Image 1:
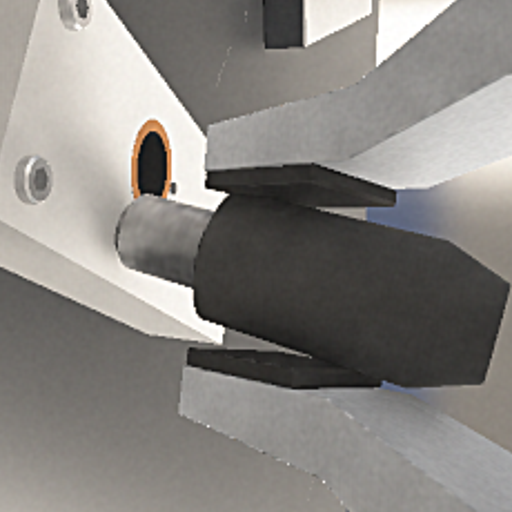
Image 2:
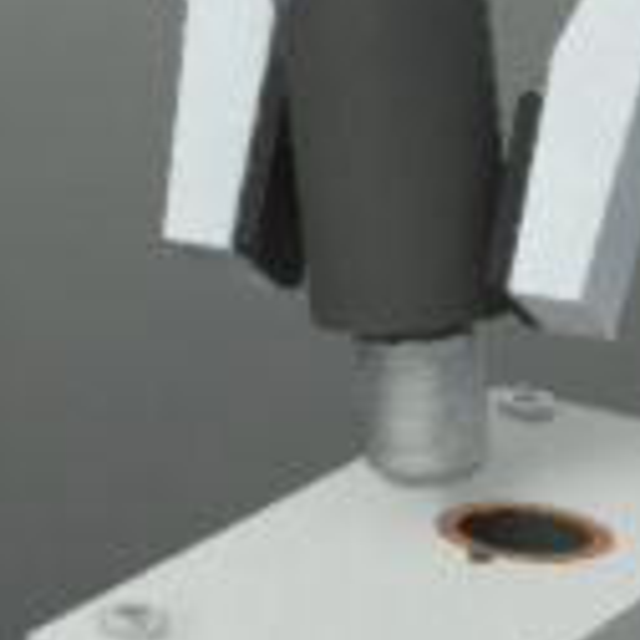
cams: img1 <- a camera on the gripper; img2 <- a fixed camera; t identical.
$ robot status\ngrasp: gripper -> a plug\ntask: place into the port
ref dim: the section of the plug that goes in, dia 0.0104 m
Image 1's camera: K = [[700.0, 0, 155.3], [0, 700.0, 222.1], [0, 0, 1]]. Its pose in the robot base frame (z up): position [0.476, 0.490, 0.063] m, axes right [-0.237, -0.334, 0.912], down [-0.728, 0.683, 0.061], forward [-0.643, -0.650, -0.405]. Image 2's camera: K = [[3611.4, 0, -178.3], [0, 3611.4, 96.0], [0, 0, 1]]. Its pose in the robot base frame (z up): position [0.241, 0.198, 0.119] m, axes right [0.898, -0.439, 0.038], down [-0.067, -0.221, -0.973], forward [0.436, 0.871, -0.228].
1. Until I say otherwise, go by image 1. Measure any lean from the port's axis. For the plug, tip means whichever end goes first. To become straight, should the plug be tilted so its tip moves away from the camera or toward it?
It should be tilted so its tip moves toward the camera.
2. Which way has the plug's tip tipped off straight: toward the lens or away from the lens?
Away from the lens, by 3°.
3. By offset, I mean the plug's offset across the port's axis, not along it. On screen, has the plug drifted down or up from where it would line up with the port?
Down
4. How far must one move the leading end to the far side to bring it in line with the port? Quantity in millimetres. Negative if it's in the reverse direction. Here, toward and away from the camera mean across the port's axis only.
8
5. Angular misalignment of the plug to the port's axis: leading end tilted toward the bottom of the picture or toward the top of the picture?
up
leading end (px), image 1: (129, 228)
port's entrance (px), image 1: (152, 168)
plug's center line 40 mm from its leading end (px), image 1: (438, 317)
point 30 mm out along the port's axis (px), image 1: (365, 175)
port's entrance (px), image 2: (524, 531)
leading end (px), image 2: (430, 476)
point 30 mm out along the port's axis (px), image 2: (555, 170)
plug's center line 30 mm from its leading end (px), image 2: (395, 121)
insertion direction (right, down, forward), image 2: [-0.04, 0.97, 0.23]
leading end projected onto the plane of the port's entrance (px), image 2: (430, 486)
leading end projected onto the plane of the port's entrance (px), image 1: (123, 228)
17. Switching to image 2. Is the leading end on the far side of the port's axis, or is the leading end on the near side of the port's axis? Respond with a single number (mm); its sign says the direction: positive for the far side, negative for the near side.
9
